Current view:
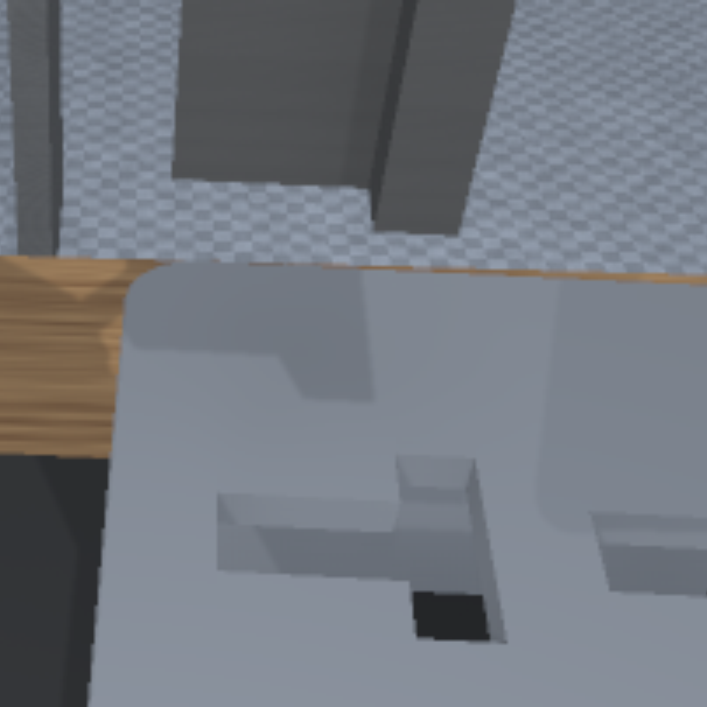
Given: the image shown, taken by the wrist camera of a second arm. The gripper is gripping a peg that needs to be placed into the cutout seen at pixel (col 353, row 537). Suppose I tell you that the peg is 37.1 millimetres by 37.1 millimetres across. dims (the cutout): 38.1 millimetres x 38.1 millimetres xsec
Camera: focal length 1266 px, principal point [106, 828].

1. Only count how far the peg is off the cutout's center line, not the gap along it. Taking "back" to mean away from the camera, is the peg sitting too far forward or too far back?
too far back
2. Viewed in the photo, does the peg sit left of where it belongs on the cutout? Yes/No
Yes
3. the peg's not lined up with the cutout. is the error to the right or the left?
to the left
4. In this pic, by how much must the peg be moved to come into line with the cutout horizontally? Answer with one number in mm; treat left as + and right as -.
-15.3 mm
